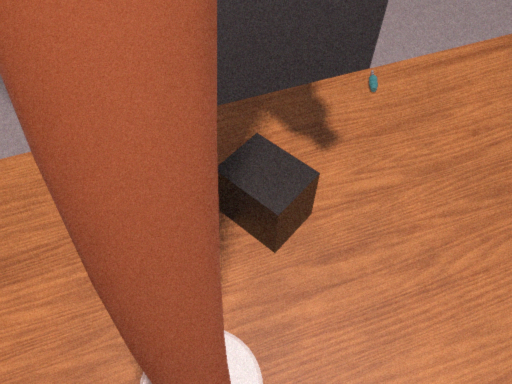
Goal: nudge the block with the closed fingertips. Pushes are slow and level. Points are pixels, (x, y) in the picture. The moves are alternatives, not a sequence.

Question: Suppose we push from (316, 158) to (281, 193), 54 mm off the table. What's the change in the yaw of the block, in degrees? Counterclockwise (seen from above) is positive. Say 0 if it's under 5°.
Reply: -36

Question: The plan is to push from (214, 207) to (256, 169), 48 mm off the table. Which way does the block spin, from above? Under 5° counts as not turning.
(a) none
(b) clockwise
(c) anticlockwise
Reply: b
